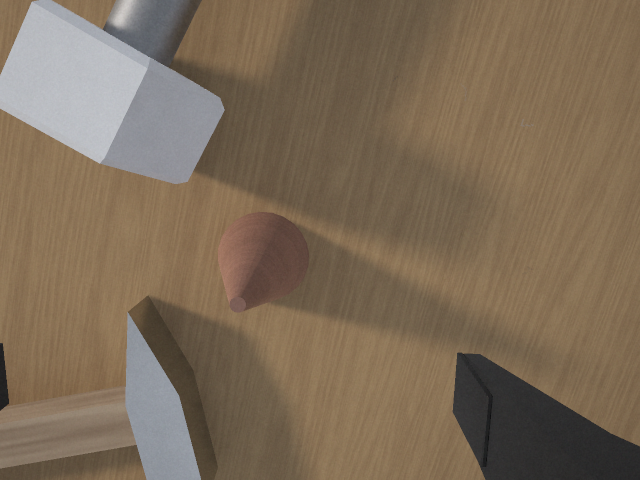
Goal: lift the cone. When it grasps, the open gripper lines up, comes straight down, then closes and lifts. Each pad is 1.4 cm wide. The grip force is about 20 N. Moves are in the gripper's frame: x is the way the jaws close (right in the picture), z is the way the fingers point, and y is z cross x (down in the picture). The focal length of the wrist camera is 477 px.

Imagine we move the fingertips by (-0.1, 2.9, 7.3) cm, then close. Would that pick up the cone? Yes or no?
No

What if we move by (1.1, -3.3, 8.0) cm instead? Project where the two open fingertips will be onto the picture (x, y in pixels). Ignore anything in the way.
(167, 189) and (429, 194)

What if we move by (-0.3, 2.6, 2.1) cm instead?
(54, 428) and (413, 435)
